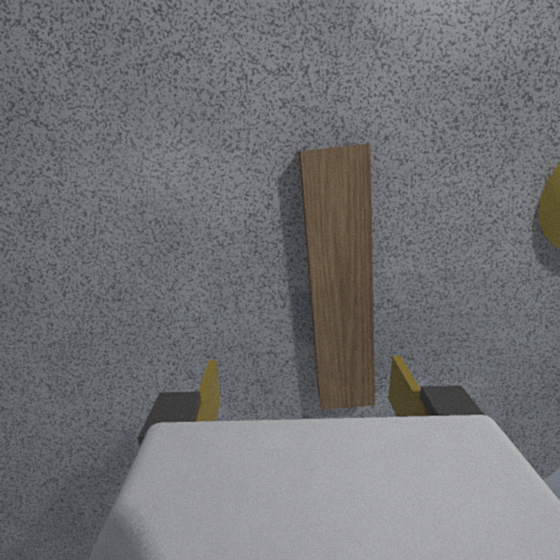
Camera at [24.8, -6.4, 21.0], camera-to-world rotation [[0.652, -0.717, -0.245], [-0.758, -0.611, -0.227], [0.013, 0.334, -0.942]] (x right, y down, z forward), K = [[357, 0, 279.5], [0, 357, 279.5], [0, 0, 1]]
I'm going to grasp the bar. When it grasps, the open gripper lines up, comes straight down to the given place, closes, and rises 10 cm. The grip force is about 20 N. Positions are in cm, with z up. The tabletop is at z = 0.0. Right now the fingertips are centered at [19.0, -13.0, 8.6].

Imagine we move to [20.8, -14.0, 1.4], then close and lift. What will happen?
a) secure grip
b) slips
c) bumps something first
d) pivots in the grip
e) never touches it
a

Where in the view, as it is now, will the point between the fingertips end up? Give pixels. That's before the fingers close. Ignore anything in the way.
[327, 296]
